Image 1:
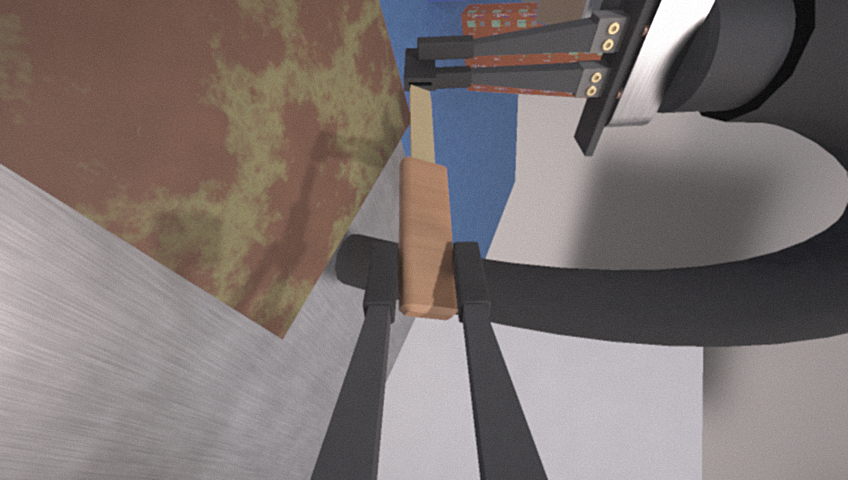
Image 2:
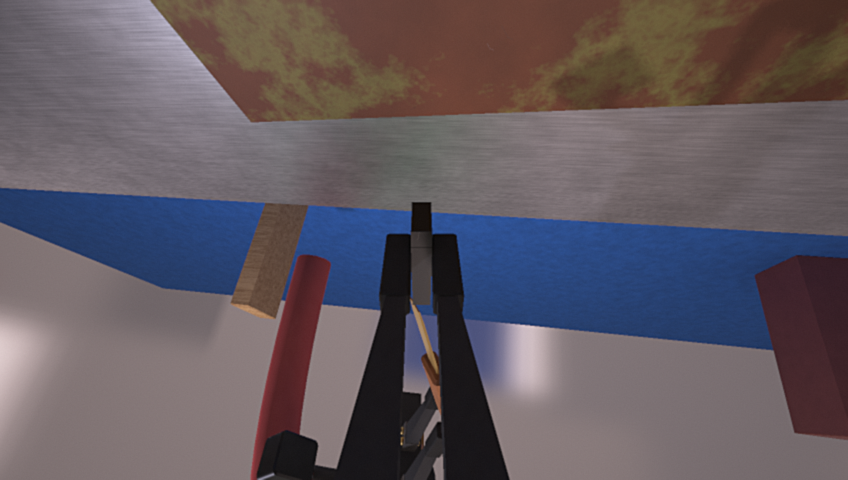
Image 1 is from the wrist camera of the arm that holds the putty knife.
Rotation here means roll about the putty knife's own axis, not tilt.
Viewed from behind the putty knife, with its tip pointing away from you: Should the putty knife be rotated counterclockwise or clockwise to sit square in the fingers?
counterclockwise
